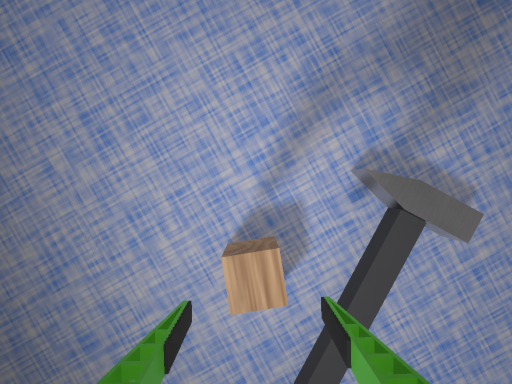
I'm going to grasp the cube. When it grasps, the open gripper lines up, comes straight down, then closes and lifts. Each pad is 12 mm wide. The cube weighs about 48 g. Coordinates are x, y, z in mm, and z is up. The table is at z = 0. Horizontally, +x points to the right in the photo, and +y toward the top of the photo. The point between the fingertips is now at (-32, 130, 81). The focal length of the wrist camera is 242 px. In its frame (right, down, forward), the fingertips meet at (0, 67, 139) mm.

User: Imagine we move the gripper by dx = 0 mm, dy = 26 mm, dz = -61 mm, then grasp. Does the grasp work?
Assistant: No.

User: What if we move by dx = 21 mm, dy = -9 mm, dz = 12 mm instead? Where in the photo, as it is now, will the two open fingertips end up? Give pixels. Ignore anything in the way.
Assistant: (226, 339) and (366, 335)

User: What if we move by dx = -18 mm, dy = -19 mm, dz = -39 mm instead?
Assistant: (180, 308) and (281, 305)

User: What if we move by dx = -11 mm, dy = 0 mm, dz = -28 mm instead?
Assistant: (186, 289) and (293, 286)

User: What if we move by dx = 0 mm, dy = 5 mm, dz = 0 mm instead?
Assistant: (192, 301) and (321, 298)

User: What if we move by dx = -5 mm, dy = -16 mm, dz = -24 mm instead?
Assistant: (194, 315) and (303, 312)

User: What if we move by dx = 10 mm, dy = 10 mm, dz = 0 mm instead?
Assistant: (210, 292) and (338, 289)

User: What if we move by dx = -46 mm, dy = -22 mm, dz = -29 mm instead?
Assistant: (136, 321) and (243, 318)
